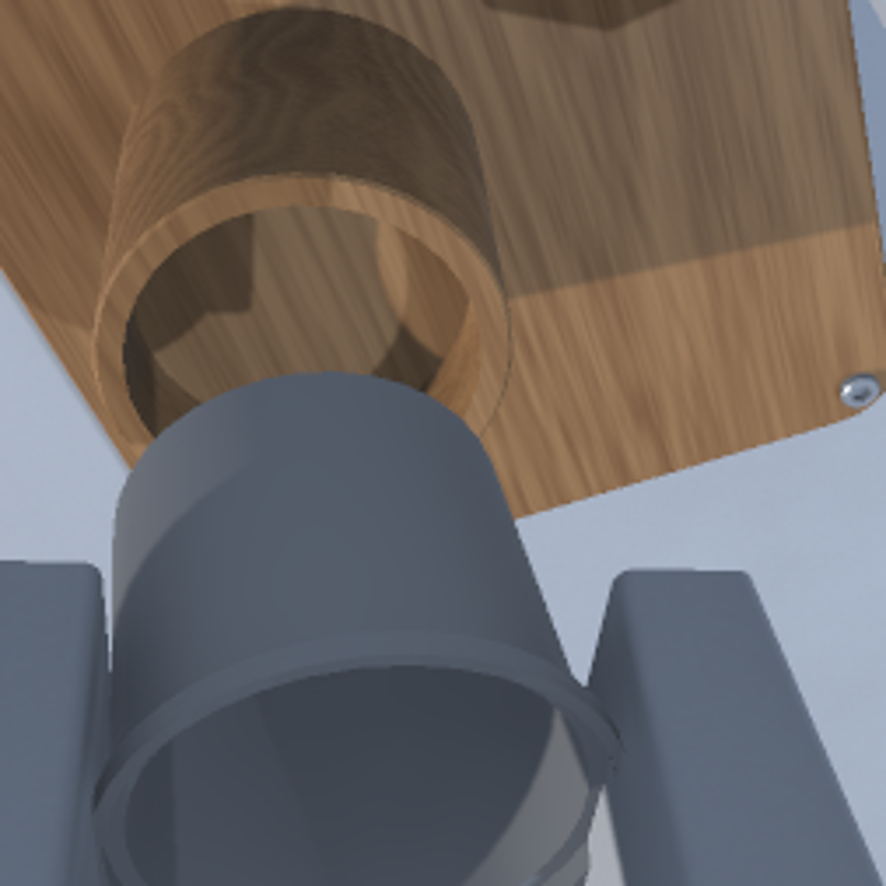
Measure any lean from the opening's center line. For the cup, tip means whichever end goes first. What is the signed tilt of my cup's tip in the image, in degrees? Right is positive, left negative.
-6.0°
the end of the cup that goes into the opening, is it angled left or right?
left
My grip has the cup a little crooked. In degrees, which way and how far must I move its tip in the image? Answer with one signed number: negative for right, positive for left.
-6.0°
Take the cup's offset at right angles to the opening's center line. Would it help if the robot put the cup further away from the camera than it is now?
Yes
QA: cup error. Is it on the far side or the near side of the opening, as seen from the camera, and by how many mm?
Near side, 6 mm
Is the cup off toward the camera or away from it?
toward
